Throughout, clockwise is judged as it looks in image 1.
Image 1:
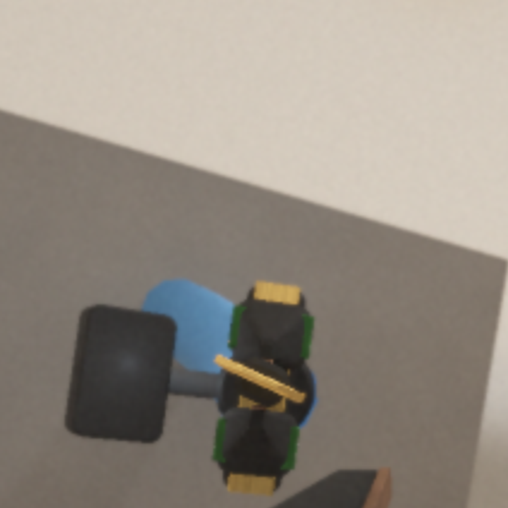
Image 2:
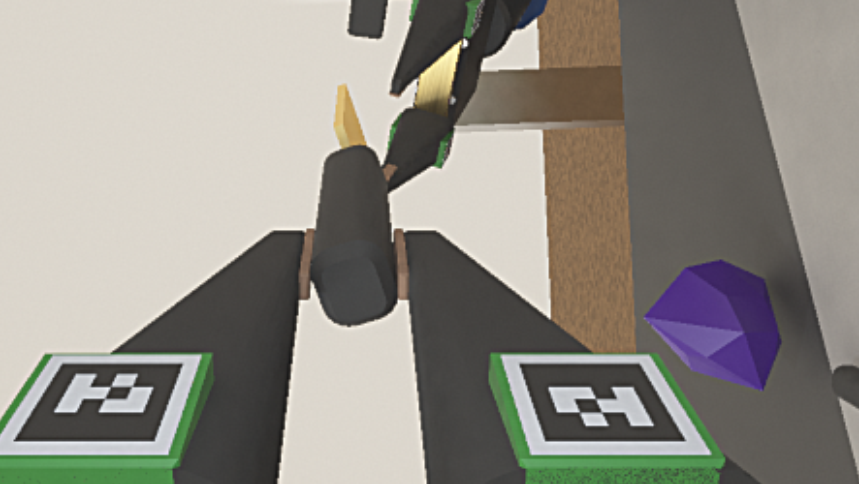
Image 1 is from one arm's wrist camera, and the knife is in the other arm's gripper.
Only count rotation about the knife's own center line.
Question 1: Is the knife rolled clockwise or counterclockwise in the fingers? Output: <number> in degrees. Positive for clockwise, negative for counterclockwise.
18
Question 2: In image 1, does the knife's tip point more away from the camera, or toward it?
Toward
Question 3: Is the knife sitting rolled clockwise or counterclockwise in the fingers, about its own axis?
Clockwise
